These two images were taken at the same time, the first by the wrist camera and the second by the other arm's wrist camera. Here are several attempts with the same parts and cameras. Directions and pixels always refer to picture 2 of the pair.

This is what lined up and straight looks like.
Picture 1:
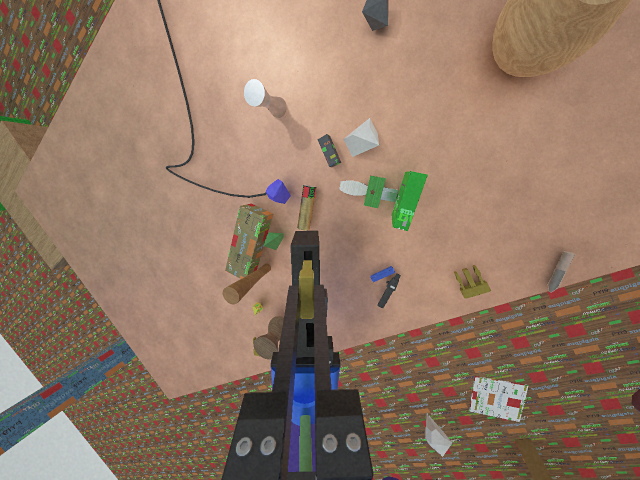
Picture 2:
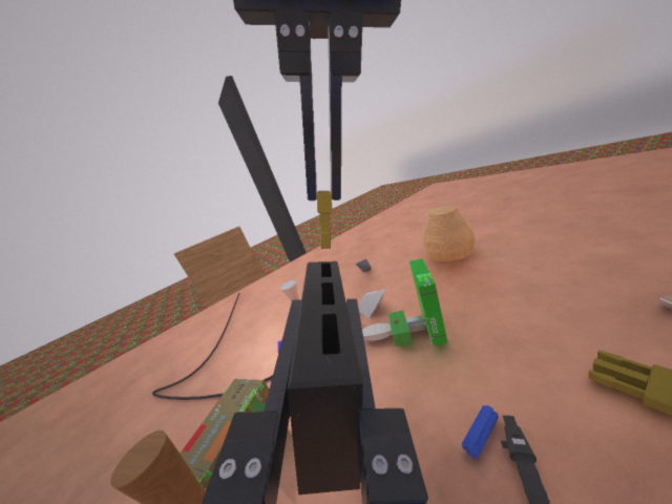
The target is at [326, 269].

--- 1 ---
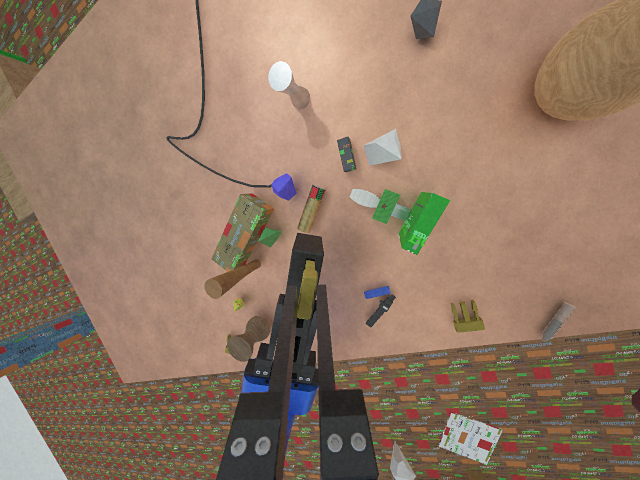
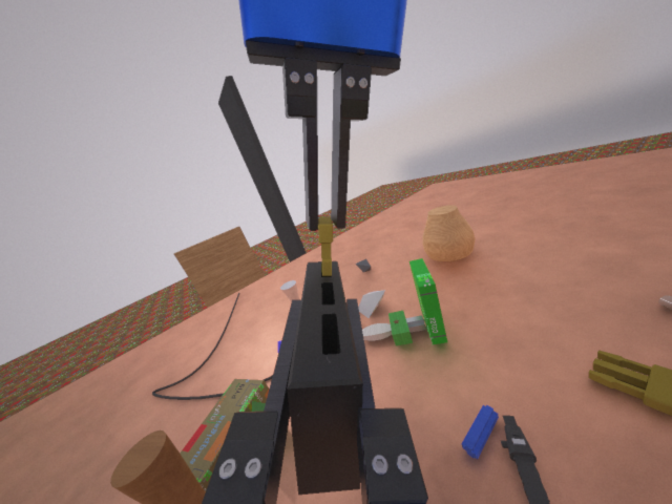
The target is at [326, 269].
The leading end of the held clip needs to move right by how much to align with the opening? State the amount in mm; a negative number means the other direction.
0
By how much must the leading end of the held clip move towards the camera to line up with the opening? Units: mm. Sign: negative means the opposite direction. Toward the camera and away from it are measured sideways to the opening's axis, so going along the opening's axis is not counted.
0

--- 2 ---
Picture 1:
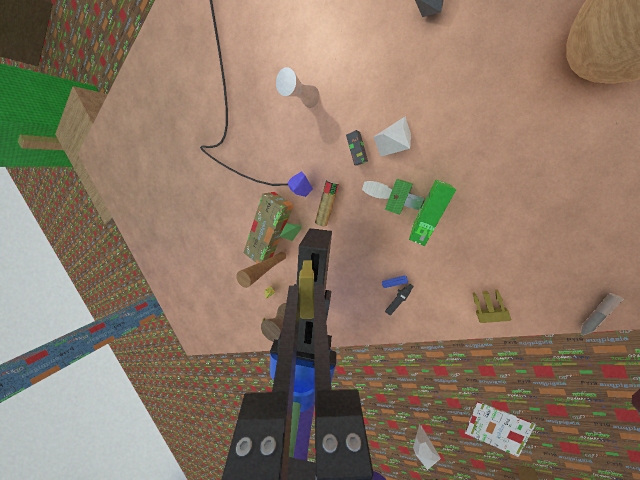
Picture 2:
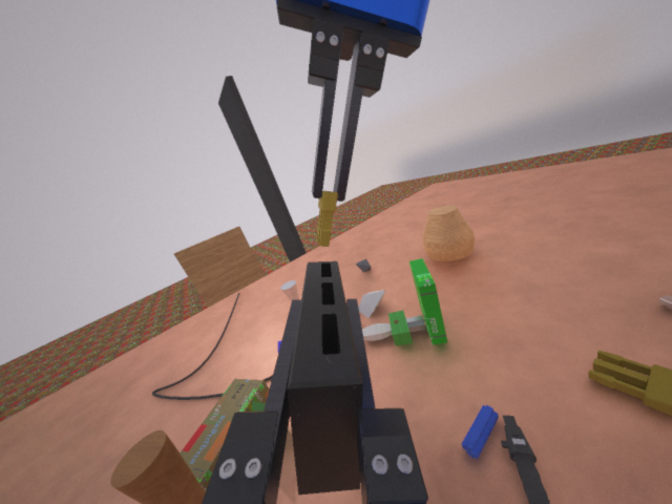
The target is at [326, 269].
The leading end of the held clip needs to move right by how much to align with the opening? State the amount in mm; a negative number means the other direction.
+3
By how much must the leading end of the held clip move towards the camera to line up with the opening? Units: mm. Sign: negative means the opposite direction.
+3

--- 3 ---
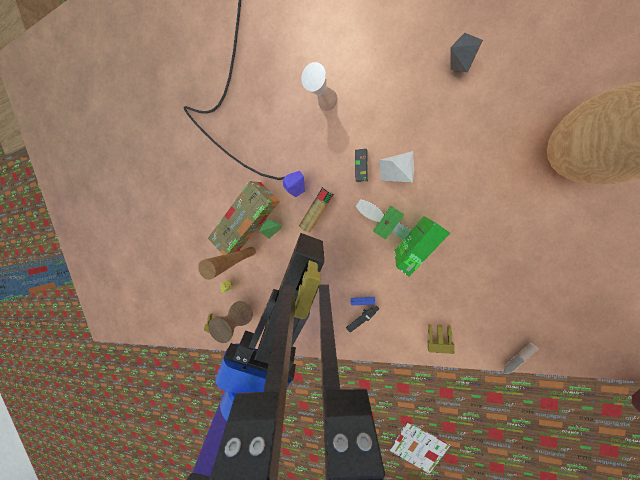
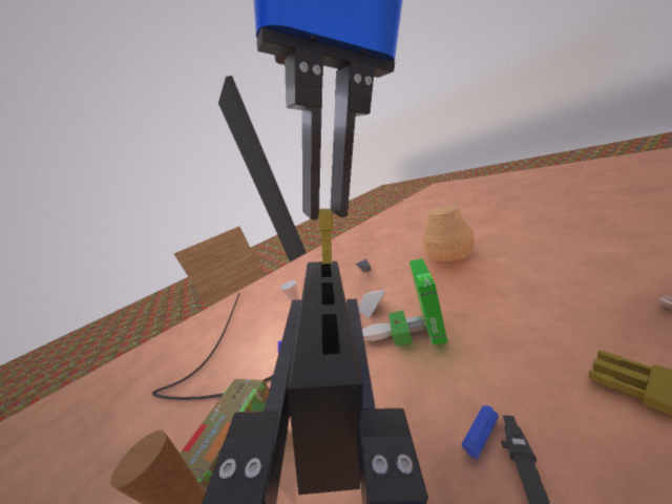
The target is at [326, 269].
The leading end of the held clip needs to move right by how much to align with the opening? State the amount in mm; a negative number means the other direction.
-1
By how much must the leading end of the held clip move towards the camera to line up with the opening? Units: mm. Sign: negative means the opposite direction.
+7

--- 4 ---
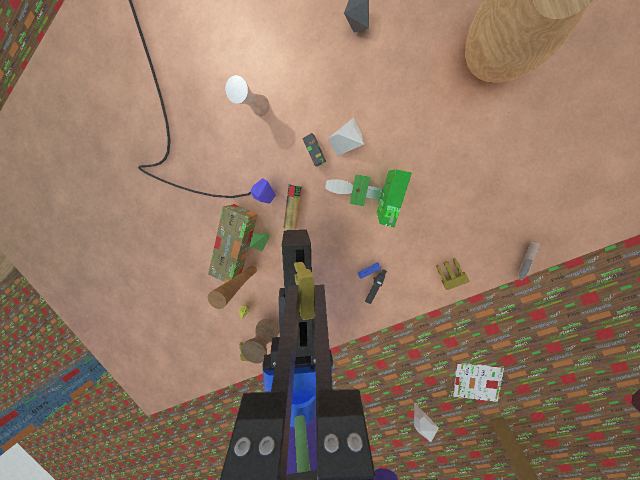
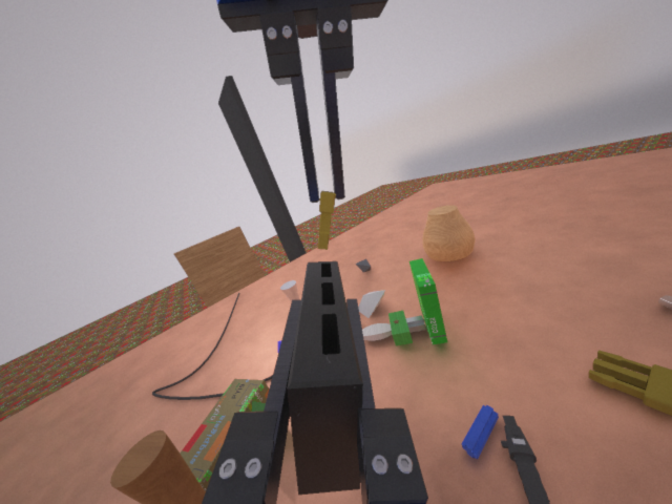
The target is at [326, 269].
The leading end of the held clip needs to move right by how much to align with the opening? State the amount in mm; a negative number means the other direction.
+2
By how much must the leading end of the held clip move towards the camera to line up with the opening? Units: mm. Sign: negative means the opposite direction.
-3

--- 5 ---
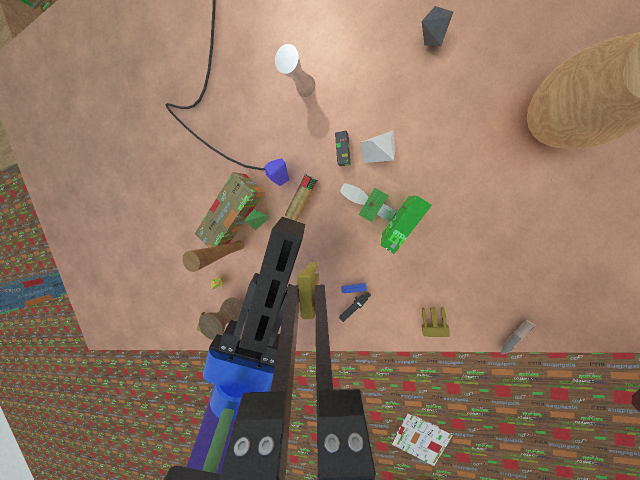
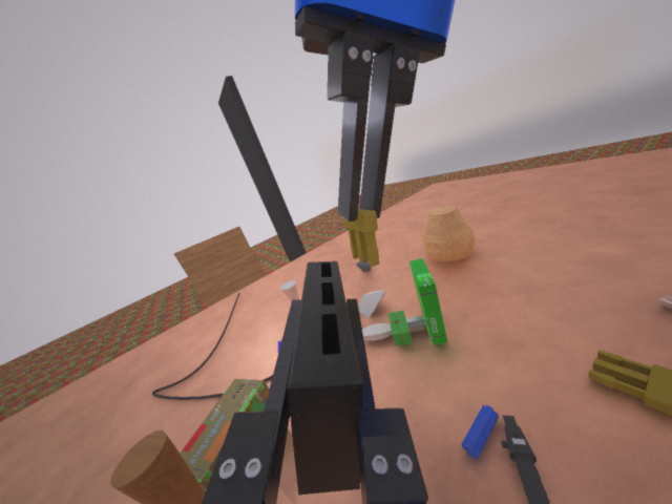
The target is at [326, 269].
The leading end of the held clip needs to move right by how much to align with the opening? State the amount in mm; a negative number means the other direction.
-33
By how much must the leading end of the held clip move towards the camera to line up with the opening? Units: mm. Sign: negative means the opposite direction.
-3
